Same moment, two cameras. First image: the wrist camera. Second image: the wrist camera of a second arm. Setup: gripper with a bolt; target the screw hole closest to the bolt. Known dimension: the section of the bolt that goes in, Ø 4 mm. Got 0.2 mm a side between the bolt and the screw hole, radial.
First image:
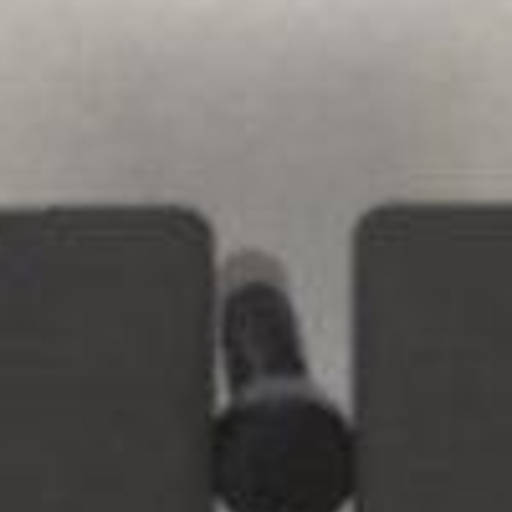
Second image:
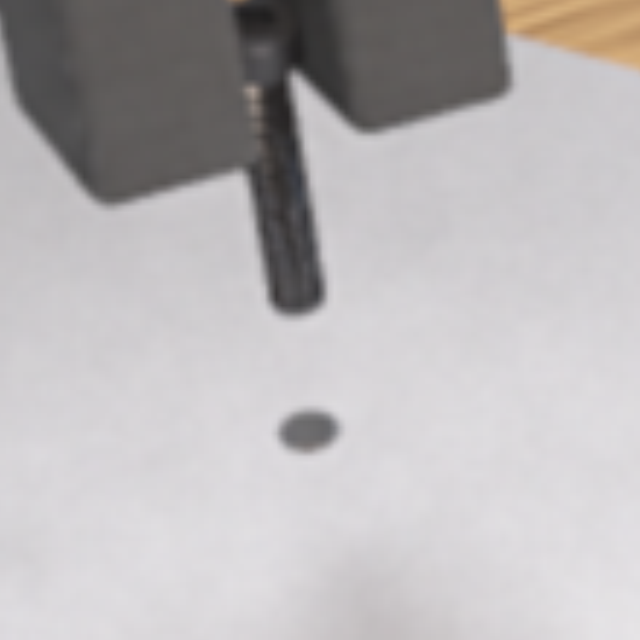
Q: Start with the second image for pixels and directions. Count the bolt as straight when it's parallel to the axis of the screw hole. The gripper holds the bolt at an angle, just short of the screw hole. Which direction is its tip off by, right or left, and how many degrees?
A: Right, 2 degrees
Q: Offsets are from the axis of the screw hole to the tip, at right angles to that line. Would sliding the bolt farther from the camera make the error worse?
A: No
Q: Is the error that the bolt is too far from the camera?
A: No
